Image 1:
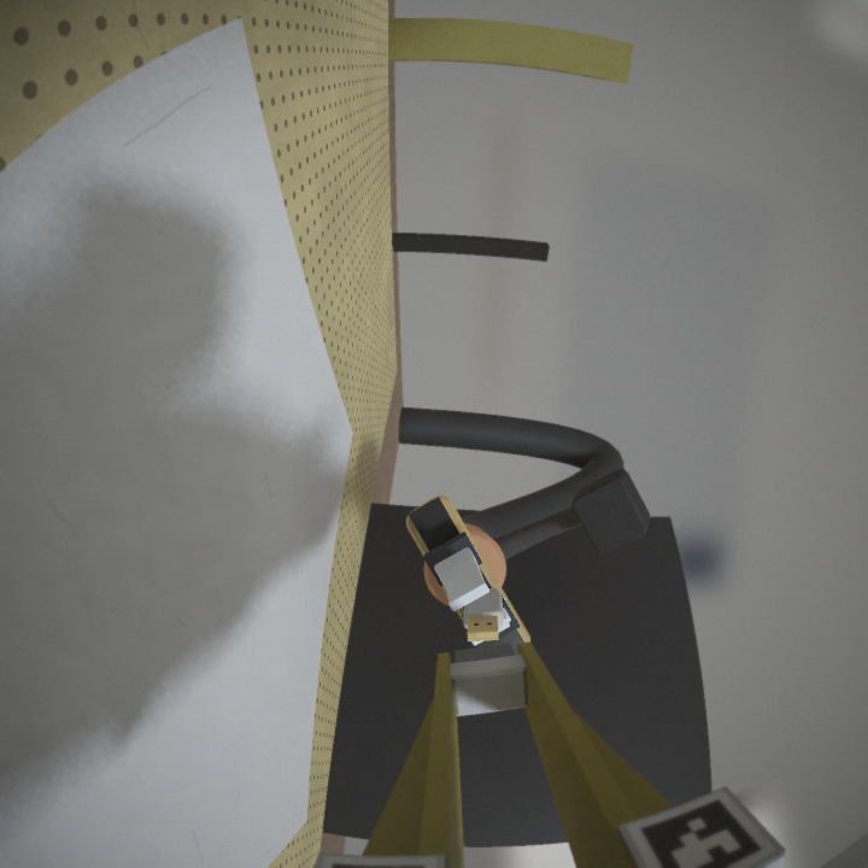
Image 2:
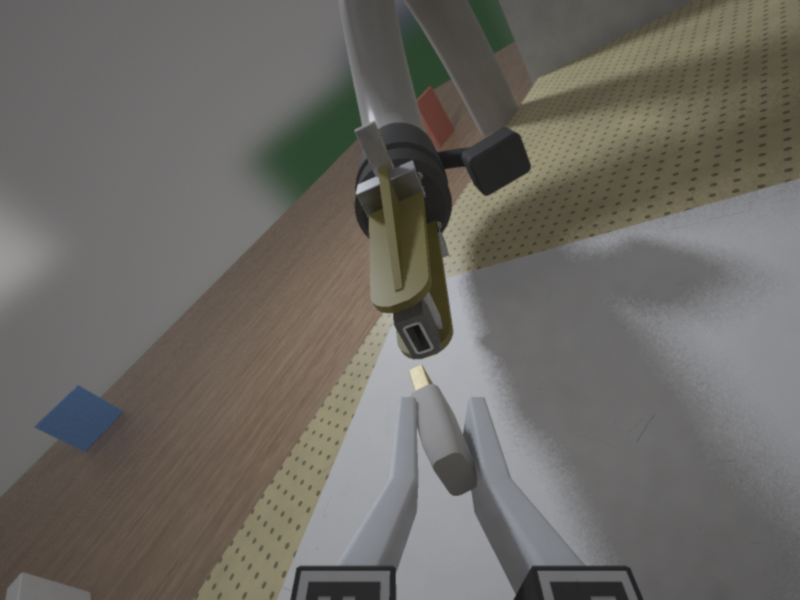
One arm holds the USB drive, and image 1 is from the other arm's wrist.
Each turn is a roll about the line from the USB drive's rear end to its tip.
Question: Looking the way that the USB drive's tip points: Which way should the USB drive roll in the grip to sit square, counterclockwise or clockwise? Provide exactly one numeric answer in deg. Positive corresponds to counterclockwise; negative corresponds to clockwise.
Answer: -26
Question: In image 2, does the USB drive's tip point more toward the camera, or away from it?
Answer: Away
